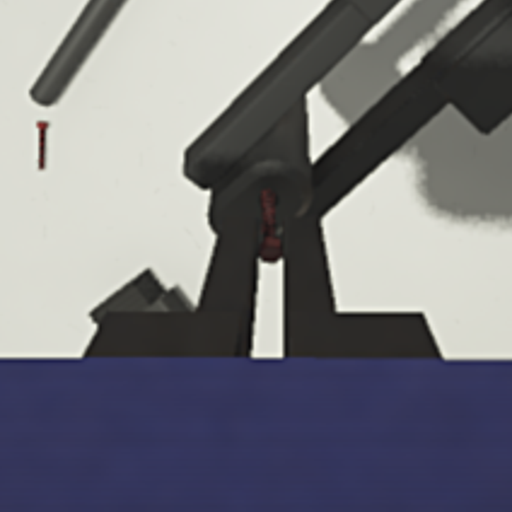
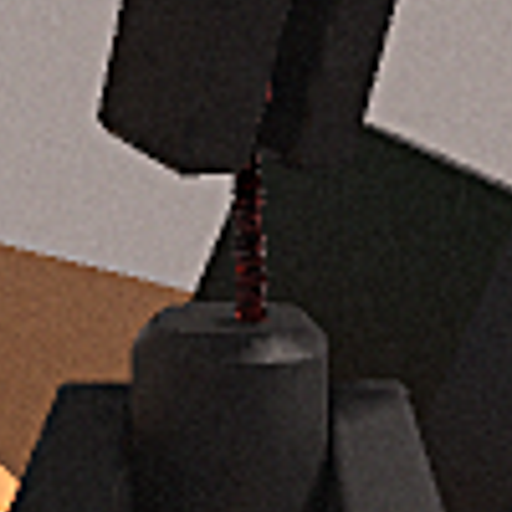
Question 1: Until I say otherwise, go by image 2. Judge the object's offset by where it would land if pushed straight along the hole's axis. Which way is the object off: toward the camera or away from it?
Toward the camera, 1 mm.
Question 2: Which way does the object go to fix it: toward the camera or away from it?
Away from the camera, 1 mm.
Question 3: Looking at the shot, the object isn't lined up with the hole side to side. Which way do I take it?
Left
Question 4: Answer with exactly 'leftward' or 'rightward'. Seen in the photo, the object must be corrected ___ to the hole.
leftward
